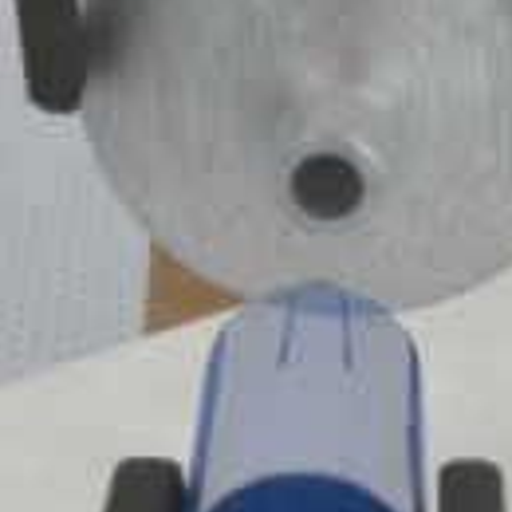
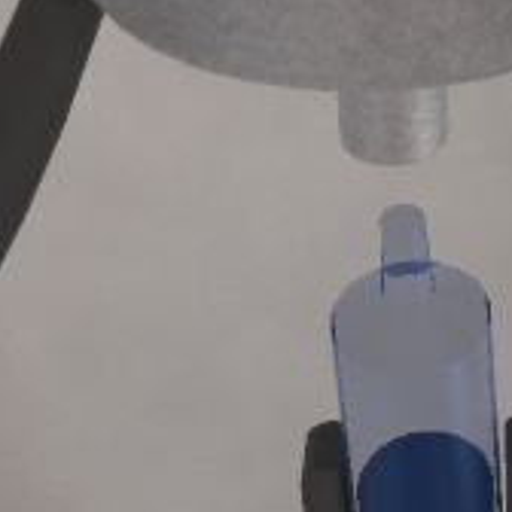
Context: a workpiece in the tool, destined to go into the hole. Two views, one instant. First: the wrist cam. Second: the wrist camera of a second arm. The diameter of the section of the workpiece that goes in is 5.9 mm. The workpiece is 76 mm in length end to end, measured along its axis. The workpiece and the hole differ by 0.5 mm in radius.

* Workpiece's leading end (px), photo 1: (319, 302)
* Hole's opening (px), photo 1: (326, 187)
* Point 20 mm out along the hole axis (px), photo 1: (310, 291)
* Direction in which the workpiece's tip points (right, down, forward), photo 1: [-0.02, -0.45, 0.89]
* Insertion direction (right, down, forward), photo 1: [0.02, -0.46, 0.89]
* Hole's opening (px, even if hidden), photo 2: (394, 135)
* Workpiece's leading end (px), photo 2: (402, 218)
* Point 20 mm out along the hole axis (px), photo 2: (400, 295)
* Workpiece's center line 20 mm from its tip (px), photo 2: (414, 365)
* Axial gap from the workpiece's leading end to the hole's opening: 13.7 mm
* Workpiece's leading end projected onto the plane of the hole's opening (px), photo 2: (398, 108)
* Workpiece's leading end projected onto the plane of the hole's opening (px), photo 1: (329, 231)
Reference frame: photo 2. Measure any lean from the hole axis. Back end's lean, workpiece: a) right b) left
a
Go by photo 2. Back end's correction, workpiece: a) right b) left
b
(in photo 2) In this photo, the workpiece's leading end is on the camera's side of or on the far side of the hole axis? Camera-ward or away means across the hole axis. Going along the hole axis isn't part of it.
Far side
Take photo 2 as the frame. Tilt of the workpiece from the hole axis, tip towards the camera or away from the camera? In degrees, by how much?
0°
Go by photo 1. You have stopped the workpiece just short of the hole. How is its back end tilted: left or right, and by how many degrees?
Right, 2°
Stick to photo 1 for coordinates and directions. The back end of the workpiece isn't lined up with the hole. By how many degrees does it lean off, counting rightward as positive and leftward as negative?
+2°
